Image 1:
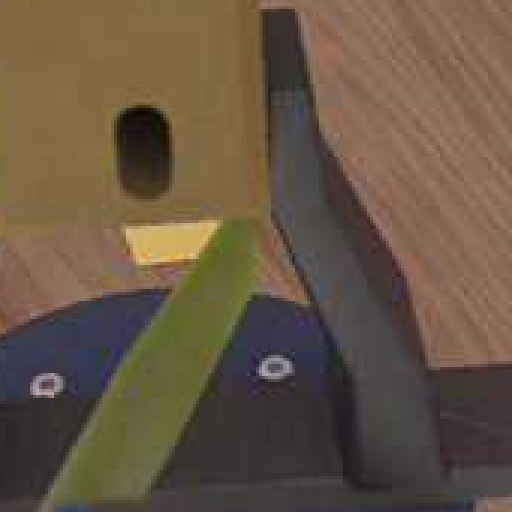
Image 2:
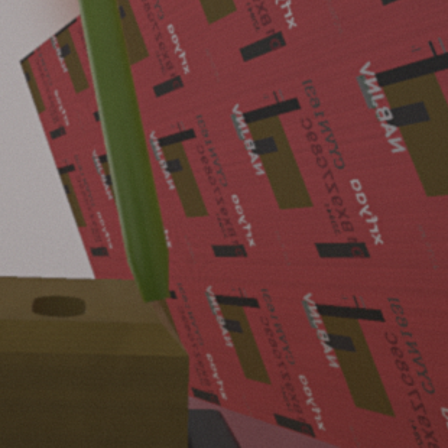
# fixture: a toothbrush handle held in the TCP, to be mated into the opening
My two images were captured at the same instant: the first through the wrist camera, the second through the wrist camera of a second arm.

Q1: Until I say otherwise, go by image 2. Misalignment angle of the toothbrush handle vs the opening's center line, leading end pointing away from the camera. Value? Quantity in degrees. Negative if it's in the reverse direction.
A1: -11
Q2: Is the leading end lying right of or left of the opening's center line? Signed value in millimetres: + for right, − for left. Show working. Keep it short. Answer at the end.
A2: Leading end at [156, 300], opening at [59, 305]
Gap along the axis ≈ 2.8 mm
Pushed straight in, it lands at [155, 330]
Its miss has a component of 97.0 px right
Scale that way ≈ 9.83 px/mm
Offset = 97.0 / 9.83 = 9.9 mm
Final answer: 9.9
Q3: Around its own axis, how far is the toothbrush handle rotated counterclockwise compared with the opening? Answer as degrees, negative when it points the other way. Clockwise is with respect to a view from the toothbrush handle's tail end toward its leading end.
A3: -1
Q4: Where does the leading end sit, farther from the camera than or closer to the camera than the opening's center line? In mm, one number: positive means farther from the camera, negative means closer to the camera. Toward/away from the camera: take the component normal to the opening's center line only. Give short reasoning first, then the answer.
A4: Image 2: leading end at [156, 300], opening at [59, 305]
Image 1: leading end at [242, 246], opening at [144, 153]
Let g be the gap along the axis, d the offset away from image 2's camera, and s the offset to the right in image 2
s ≈ 9.9 mm
In image 2 it looks 0.7 mm out along the axis: 0.98 g + 0.2 d - 0.01 s = 0.7
In image 1 it looks 9.4 mm out along the axis: 0.39 g - 0.92 d - 0.03 s = 9.4
Solving: g = 2.7 mm, d = -9.4 mm
Final answer: -9.4
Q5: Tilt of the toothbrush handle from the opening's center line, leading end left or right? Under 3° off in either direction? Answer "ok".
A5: right
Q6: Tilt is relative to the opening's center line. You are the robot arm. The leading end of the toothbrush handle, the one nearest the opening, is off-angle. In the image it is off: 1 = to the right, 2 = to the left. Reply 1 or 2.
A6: 1
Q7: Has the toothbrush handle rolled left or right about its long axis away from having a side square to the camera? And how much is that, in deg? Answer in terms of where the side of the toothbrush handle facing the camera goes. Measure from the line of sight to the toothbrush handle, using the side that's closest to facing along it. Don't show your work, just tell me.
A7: right, 5°
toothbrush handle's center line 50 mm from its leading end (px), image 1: [124, 444]
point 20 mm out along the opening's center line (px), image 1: [143, 241]
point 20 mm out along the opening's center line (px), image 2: [66, 118]
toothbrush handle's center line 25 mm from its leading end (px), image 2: [107, 55]
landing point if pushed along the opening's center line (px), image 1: [241, 234]
